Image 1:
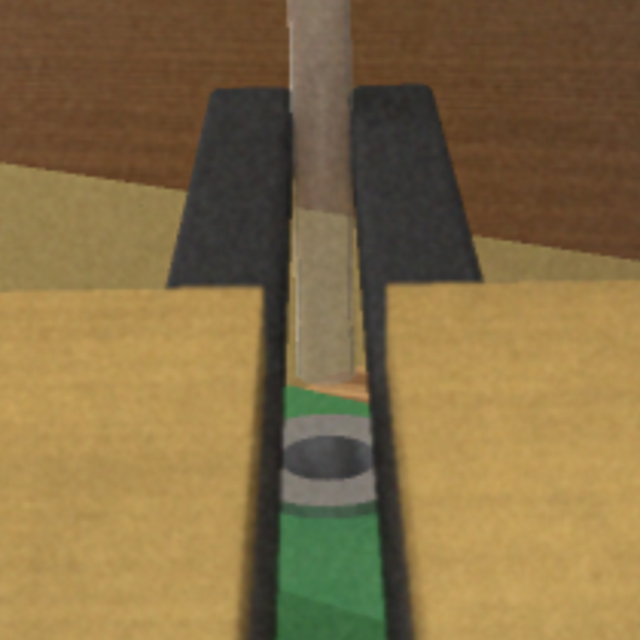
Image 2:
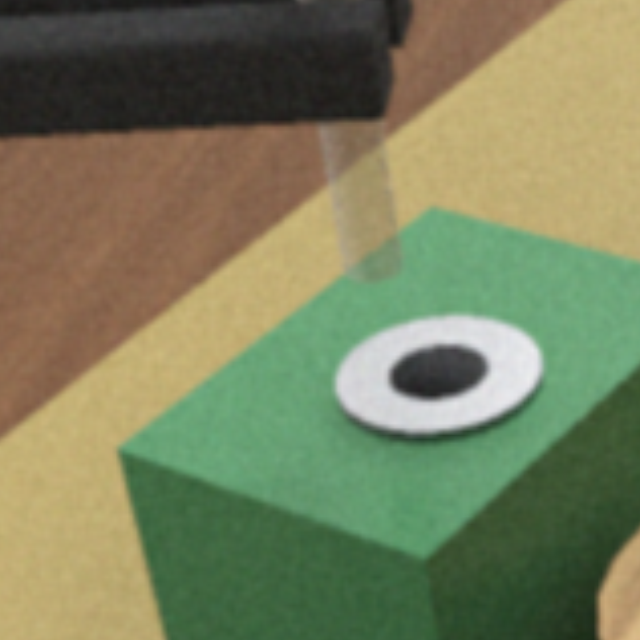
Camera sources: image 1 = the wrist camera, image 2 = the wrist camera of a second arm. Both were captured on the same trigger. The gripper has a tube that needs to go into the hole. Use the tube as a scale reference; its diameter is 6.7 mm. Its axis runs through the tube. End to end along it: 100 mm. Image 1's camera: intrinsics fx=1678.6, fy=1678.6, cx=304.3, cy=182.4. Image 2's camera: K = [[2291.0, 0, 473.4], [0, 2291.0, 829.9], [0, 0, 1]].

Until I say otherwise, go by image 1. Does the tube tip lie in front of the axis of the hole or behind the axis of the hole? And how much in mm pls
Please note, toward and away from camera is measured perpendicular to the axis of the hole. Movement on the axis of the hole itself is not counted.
In front, 5.7 mm

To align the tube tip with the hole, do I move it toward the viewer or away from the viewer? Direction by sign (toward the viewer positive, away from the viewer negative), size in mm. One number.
-5.7

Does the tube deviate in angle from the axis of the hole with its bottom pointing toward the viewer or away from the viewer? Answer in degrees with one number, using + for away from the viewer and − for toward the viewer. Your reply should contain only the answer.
0
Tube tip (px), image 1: (326, 373)
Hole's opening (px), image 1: (328, 457)
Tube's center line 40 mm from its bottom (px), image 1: (320, 36)
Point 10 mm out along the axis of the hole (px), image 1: (327, 382)
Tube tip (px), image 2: (373, 267)
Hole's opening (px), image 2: (438, 371)
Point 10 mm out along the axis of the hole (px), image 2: (428, 295)
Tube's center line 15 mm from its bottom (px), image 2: (353, 143)
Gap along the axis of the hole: 13.8 mm
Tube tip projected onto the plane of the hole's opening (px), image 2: (390, 373)
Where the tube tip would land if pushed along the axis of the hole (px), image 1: (328, 479)
